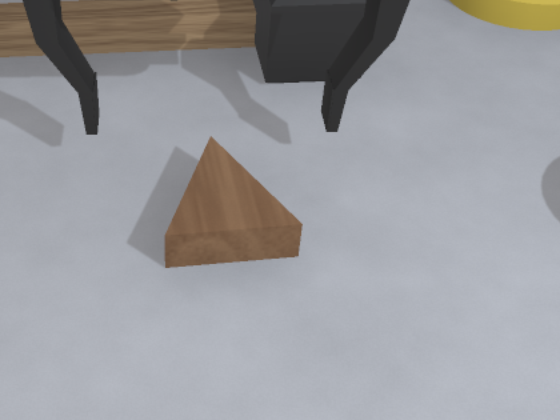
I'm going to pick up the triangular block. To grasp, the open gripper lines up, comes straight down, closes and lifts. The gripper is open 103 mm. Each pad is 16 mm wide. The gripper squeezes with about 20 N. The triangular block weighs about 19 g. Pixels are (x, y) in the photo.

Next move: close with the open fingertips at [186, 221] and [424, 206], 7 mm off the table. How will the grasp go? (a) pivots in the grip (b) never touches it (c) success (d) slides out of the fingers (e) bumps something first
e
